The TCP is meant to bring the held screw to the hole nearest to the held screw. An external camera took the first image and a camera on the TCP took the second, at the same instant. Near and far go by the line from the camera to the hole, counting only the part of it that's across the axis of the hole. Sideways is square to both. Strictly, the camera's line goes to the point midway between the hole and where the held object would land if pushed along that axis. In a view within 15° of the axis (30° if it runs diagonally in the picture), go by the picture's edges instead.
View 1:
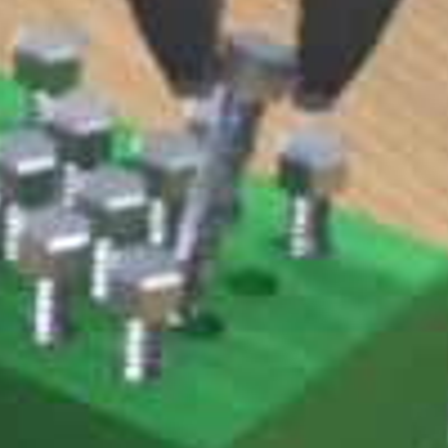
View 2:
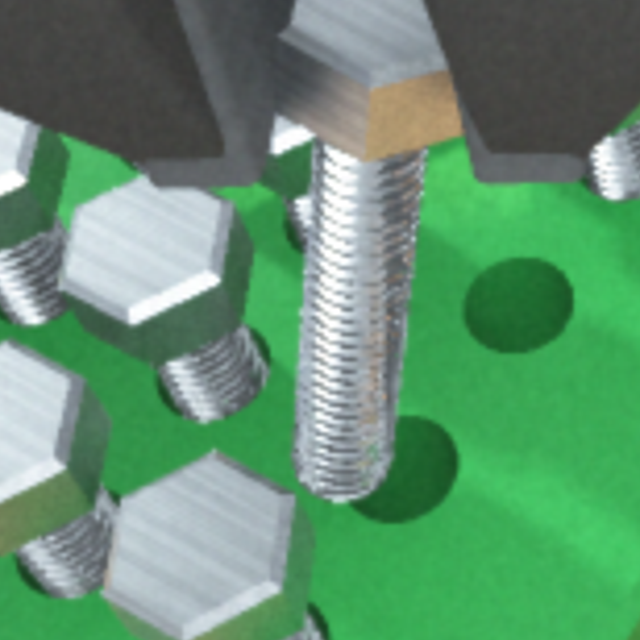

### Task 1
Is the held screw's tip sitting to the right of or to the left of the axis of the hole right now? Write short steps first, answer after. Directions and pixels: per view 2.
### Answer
Bottom at (341, 463), hole at (400, 468)
Gap along the axis ≈ 1.8 mm
Pushed straight in, it lands at (347, 475)
Its miss has a component of 51.4 px left
Scale that way ≈ 16.84 px/mm
Offset = 51.4 / 16.84 = 3.1 mm
Final answer: left

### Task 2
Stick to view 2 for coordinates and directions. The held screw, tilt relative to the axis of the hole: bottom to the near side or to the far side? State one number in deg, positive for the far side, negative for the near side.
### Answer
-2

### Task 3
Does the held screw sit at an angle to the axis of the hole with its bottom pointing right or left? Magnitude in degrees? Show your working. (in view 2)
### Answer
Bottom at (341, 463)
30 mm back along its center line: (372, 132)
If it were straight, that would be at (217, 196)
The difference has a component of 167.7 px right
At about 20.46 px/mm, that's 167.7 / 20.46 = 8.2 mm
Its rear end leans asin(8.2 / 30) = 16° that way, so its bottom points left
Final answer: left, 16°
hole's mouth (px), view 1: (197, 325)
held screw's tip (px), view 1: (173, 312)
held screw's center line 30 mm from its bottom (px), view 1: (241, 110)
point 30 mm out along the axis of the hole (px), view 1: (210, 127)
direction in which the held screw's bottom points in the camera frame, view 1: [-0.27, 0.91, 0.30]
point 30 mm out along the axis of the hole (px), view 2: (291, 207)
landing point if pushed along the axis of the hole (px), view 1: (172, 324)

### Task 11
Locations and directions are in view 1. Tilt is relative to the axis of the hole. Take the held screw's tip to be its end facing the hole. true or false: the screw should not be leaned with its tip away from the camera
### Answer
false
